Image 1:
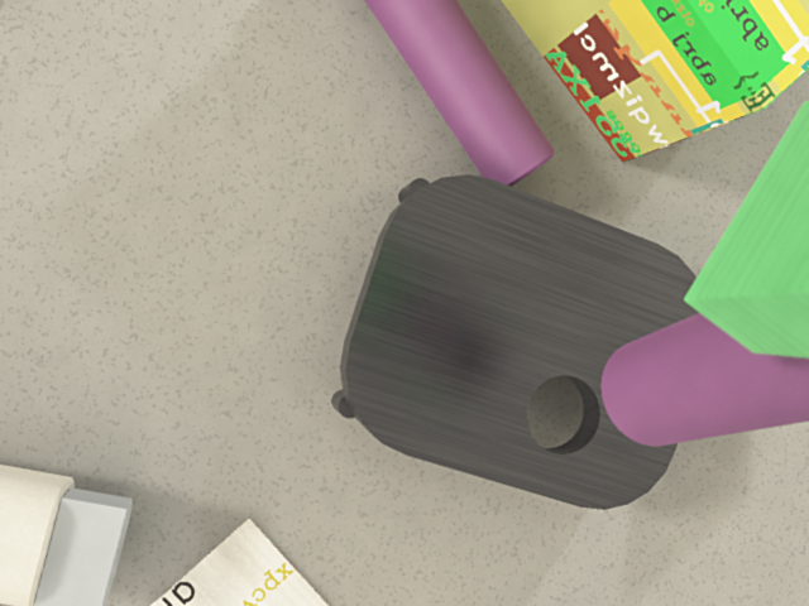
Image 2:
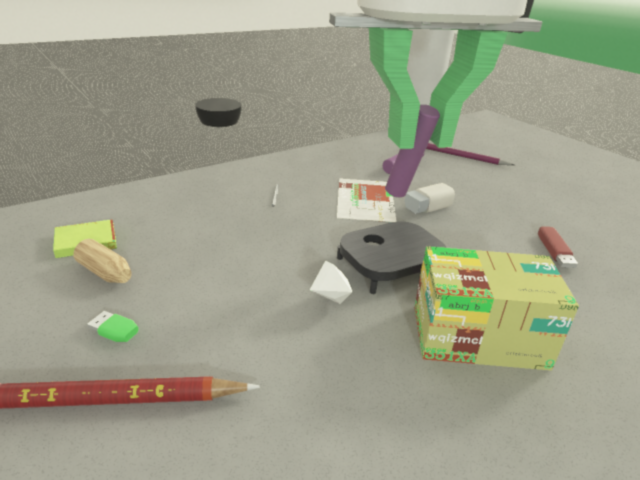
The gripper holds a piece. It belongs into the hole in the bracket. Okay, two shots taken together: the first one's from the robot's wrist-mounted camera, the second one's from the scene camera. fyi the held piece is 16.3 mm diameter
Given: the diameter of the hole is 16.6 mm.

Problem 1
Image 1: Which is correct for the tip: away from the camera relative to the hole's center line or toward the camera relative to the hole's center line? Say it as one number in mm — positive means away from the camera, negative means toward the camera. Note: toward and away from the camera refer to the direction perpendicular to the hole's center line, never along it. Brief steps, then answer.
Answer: Image 1: tip at x=647, y=393, hole at x=564, y=414
Image 2: tip at x=395, y=191, hole at x=373, y=239
Let g be the gap along the axis, d the offset away from image 1's camera, and s the offset downward in image 1
s ≈ -7.3 mm
In image 1 it looks 11.1 mm out along the axis: 0.43 g + 0.9 d + 0.05 s = 11.1
In image 2 it looks 37.0 mm out along the axis: 0.86 g - 0.34 d + 0.39 s = 37.0
Solving: g = 43.2 mm, d = -7.9 mm
Final answer: -7.9

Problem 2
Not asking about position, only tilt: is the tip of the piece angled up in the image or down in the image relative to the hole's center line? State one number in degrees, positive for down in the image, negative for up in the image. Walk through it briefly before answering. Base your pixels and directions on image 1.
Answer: Tip at x=647, y=393
20 mm back along its center line: x=728, y=369
If it were straight, that would be at x=729, y=408
The difference has a component of 38.0 px up in the image
At about 7.7 px/mm, that's 38.0 / 7.7 = 4.9 mm
Its tail end leans asin(4.9 / 20) = 14° that way, so its tip points down in the image
Final answer: 14
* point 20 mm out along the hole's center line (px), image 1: x=610, y=428
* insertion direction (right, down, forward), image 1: [-0.23, 0.01, 0.97]
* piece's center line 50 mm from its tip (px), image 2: x=419, y=132
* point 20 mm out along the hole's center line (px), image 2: x=376, y=217
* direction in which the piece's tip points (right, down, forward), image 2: [-0.22, 0.72, 0.66]
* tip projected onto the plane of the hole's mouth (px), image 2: x=387, y=241
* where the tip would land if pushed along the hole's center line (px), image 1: x=536, y=372
